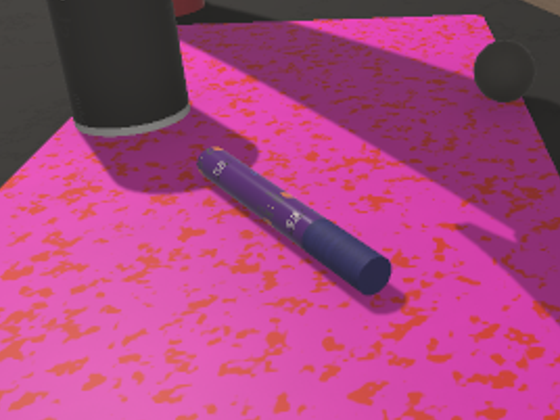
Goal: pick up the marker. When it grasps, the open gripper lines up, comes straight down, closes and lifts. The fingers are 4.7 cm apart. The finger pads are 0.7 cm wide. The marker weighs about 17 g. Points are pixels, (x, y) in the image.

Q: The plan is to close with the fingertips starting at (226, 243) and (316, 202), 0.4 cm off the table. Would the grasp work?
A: Yes
